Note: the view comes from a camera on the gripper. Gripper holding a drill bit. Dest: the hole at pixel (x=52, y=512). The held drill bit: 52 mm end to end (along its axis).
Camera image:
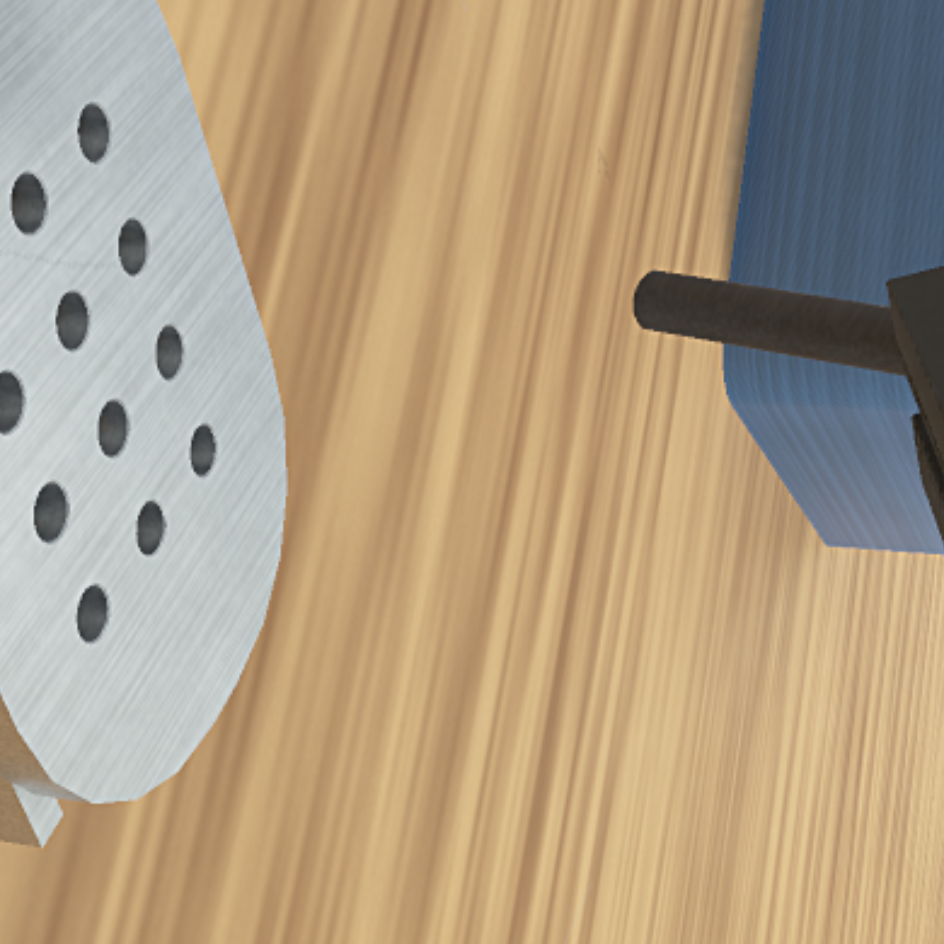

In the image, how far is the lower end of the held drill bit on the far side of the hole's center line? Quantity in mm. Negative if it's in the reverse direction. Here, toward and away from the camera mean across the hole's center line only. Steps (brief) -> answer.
Leading end at (645, 299), hole at (52, 512)
Gap along the axis ≈ 35.6 mm
Pushed straight in, it lands at (124, 289)
Its miss has a component of 62.0 px farther from the camera
Scale that way ≈ 8.53 px/mm
Offset = 62.0 / 8.53 = 7.3 mm
Final answer: +7.3
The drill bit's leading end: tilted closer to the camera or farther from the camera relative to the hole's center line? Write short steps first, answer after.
If it were straight, the drill bit would be seen about 74° from end-on
It's seen about 59° from end-on
Its back end leans 74 - 59 = 15° closer to the camera, so its leading end points farther from the camera
Final answer: farther
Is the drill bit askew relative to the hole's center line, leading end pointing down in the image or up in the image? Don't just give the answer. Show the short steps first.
Leading end at (645, 299)
10 mm back along its center line: (801, 325)
If it were straight, that would be at (818, 302)
The difference has a component of 26.0 px down in the image
At about 18.01 px/mm, that's 26.0 / 18.01 = 1.4 mm
Its back end leans asin(1.4 / 10) = 8° that way, so its leading end points up in the image
Final answer: up
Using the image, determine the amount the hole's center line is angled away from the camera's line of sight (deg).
56
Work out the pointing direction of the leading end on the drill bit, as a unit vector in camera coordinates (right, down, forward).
[-0.76, -0.18, 0.63]
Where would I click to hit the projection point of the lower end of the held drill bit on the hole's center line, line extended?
(595, 555)
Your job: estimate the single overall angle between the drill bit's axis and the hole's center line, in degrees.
16
